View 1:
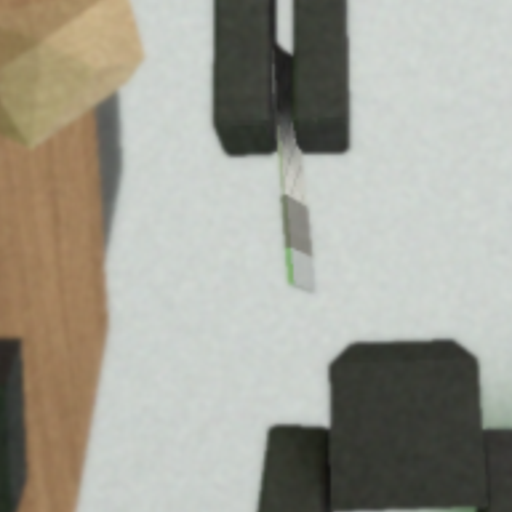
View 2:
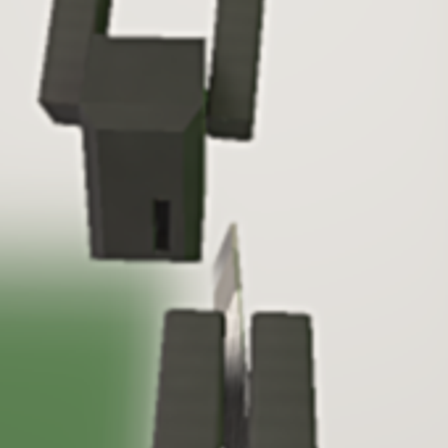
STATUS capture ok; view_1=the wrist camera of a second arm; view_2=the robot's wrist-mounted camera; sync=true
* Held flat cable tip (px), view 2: (224,245)
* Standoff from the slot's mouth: 7 mm
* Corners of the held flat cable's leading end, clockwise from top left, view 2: (230,222), (236,223), (217,268), (211,267)
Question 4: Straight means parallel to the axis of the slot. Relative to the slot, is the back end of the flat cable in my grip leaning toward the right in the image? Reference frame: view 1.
No
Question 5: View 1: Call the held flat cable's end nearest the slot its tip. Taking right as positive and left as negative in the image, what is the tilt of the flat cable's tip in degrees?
5°
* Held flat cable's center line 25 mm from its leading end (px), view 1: (283,78)
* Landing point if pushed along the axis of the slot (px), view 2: (225,202)
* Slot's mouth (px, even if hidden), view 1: (375,356)
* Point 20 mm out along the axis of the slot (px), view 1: (370,185)
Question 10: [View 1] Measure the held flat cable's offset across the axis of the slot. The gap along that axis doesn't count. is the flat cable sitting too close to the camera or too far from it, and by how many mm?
too close to the camera, 5 mm
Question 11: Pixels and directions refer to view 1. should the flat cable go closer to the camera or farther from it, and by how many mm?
farther from the camera, 5 mm
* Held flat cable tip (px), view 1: (302,288)
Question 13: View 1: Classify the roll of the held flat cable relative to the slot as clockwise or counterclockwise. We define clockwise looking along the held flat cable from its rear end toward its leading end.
Clockwise
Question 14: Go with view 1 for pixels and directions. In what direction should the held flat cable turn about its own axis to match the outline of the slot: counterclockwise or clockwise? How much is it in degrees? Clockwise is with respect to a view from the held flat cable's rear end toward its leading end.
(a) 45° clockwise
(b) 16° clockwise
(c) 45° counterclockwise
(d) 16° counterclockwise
d
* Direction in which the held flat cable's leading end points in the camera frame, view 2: [-0.05, -0.52, 0.85]
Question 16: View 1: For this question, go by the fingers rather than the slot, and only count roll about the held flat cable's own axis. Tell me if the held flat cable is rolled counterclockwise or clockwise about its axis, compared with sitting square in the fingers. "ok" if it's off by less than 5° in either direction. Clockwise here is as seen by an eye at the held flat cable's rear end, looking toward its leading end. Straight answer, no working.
Clockwise
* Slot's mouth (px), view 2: (162,227)
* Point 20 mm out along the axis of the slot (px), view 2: (149,358)
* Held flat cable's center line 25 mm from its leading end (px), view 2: (236,430)
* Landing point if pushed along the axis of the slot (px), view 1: (302,355)
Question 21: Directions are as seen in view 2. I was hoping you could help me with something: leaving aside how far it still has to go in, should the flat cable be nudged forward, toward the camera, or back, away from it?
back
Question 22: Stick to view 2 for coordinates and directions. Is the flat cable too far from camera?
No
